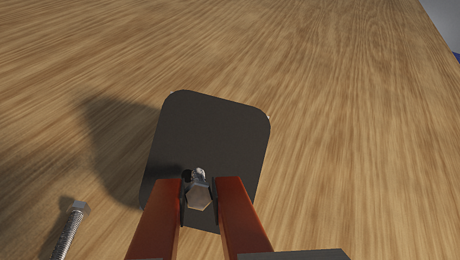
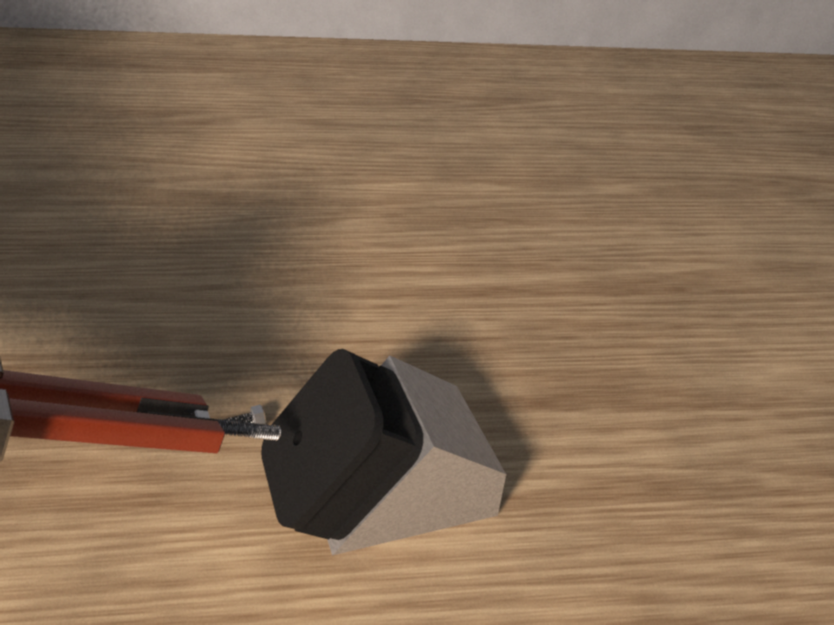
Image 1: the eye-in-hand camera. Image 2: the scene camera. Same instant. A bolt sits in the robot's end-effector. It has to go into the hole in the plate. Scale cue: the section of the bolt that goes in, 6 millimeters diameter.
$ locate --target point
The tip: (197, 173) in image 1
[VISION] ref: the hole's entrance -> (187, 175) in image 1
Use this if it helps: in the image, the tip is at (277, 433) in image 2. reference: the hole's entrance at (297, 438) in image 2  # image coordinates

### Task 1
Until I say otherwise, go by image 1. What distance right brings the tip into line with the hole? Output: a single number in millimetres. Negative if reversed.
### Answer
-5.1
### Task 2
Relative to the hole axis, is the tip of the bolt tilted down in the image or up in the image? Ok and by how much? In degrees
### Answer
12° up
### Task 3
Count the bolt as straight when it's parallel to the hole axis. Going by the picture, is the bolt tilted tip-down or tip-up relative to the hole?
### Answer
tip-up
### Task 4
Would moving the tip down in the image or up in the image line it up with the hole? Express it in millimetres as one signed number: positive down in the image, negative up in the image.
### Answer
1.3
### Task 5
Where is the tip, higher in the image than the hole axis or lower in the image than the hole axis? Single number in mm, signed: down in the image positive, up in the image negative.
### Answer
-1.3
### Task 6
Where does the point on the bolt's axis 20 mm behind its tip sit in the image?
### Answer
(198, 185)
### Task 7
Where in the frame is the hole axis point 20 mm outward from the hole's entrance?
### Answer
(185, 177)
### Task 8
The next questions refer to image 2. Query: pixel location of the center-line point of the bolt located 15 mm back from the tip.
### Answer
(242, 429)
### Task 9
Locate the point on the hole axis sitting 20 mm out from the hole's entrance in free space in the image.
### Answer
(257, 424)
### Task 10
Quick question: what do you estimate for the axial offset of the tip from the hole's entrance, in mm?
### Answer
12.9
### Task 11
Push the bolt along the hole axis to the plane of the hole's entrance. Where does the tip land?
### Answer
(303, 441)
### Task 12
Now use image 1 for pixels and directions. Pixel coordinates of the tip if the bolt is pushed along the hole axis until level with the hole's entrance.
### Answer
(198, 173)
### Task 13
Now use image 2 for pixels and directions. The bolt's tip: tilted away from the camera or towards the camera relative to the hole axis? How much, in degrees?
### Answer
3° towards
